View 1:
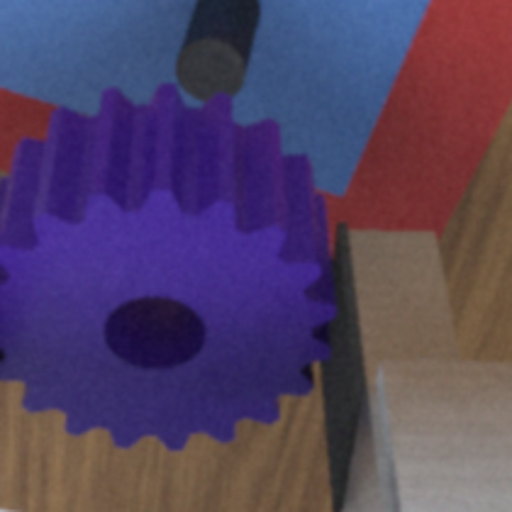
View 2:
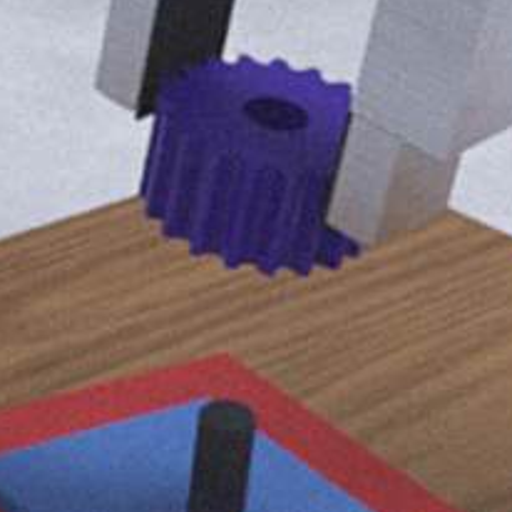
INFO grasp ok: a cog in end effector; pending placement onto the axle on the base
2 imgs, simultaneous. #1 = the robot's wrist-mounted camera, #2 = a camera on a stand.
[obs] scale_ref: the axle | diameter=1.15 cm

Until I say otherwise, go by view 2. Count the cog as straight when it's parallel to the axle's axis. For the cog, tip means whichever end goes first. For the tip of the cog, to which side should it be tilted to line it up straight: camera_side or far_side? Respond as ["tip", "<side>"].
["tip", "camera_side"]
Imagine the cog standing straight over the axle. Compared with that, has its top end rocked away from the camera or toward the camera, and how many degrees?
Toward the camera, 7 degrees.
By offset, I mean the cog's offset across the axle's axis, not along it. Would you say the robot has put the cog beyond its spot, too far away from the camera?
Yes
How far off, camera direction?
0.9 mm too far from the camera.
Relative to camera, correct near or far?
Near
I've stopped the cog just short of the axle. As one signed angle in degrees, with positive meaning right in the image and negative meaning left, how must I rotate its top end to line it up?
-5°
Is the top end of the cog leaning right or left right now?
Right
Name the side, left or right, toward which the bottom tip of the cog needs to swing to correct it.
right
